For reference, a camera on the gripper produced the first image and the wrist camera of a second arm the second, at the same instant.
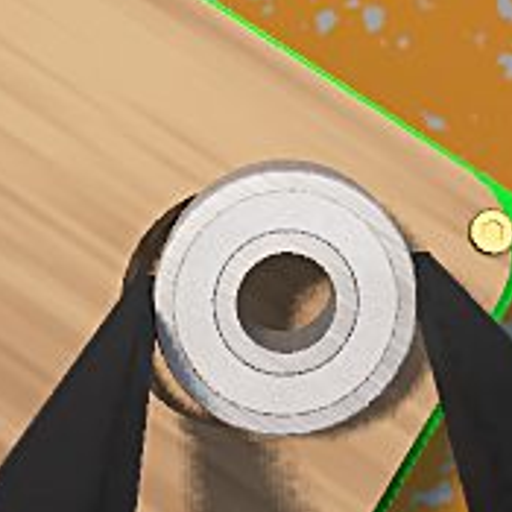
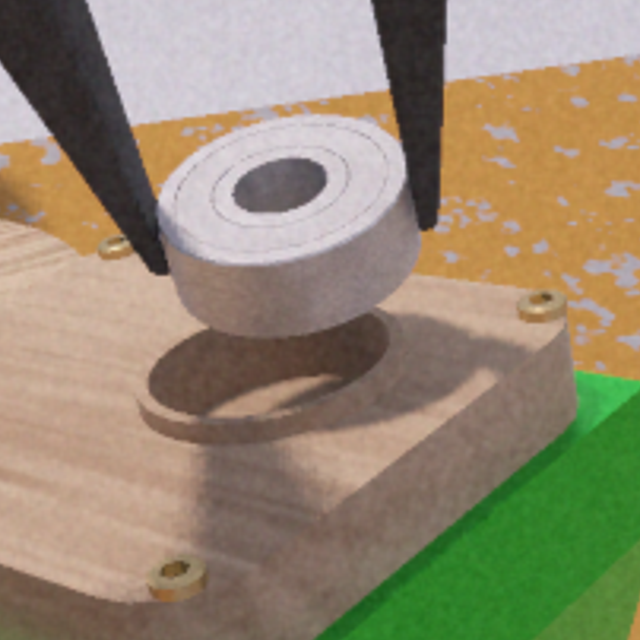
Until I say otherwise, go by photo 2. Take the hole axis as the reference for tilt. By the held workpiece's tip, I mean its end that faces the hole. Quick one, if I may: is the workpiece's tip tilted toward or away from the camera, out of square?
Away
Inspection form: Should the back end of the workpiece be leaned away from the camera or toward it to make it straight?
The back end should be leaned 14° away from the camera.
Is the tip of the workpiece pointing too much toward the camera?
No
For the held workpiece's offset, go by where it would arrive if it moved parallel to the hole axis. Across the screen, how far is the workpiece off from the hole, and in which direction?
6.0 mm to the right
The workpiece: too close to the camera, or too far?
Too far
